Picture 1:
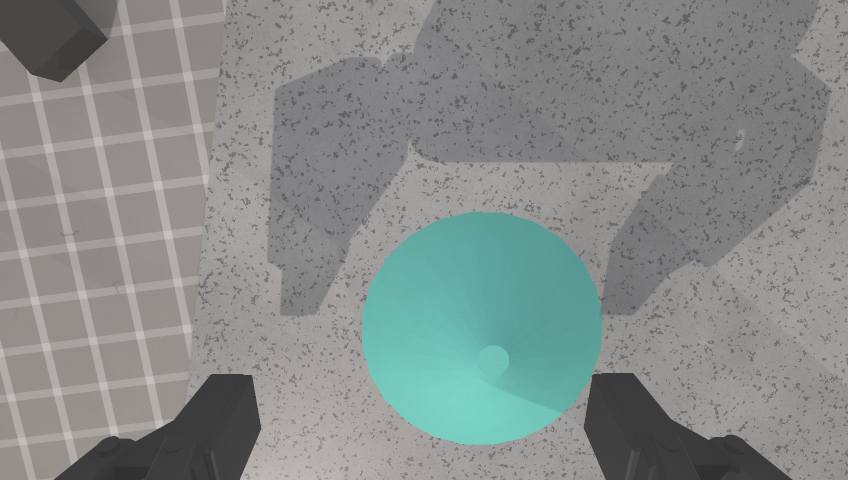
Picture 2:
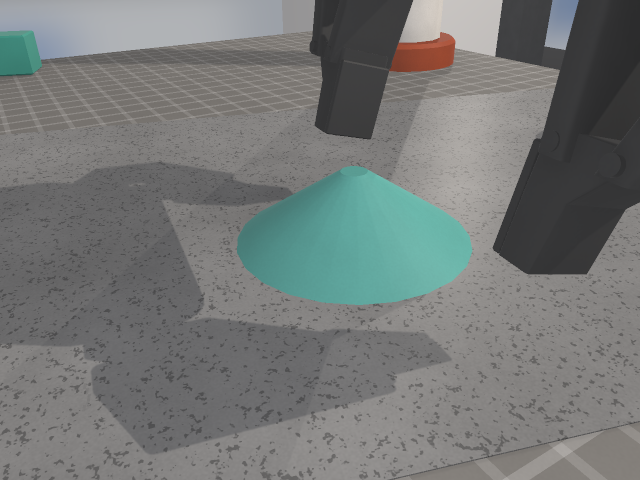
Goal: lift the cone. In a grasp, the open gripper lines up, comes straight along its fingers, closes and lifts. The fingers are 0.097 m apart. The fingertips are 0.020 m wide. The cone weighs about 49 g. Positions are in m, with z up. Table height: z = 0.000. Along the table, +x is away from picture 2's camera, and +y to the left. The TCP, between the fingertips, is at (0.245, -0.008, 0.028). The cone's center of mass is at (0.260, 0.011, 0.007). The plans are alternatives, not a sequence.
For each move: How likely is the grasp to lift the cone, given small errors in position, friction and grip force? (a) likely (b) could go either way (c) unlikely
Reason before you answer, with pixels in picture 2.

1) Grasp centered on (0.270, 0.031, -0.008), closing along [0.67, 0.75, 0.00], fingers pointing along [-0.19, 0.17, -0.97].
Open fingertips: (219, 207) and (403, 287)
Their height above the table: -0.008 m
Way in: a finger hits the cone at (431, 229).
Answer: c

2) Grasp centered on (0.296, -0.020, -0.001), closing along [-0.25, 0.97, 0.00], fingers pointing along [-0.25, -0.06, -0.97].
Open fingertips: (309, 210) and (522, 183)
Their height above the table: -0.001 m
Way in: a finger hits the cone at (310, 187).
Answer: c
